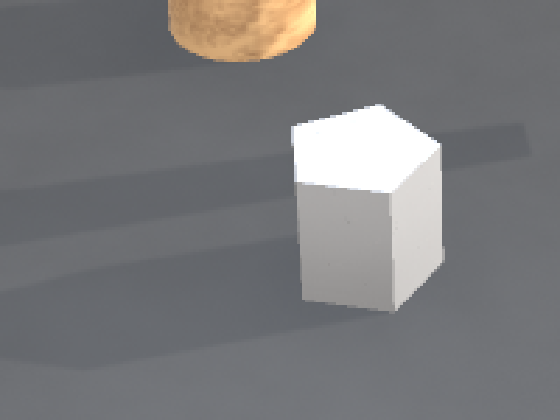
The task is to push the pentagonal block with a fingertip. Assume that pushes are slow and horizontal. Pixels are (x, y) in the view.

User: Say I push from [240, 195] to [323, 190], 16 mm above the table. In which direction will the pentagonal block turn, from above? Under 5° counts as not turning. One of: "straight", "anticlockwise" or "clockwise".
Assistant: clockwise
